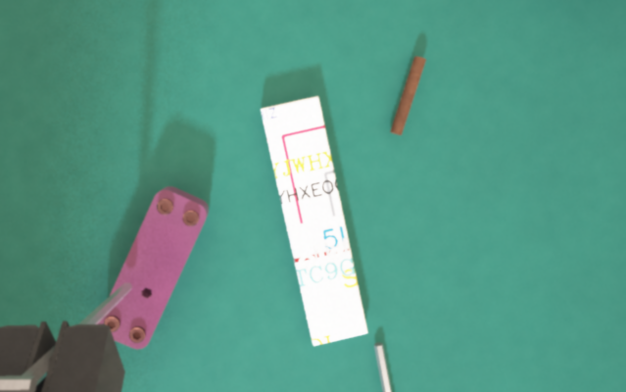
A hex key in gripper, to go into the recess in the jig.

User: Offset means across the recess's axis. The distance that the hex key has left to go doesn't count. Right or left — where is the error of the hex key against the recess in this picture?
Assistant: Left

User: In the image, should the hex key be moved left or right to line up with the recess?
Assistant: Right

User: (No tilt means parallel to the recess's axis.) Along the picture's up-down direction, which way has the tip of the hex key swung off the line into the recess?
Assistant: Downward

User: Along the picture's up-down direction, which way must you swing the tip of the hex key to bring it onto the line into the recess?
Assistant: Upward

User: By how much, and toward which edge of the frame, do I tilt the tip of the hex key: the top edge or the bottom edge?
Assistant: 4.1° toward the top edge

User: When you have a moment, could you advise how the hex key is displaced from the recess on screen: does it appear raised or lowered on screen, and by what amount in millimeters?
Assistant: Raised, 3.3 mm

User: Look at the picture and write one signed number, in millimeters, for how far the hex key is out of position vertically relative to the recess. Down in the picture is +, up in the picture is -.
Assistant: -3.3 mm

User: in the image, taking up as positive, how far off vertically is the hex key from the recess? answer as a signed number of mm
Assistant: +3.3 mm
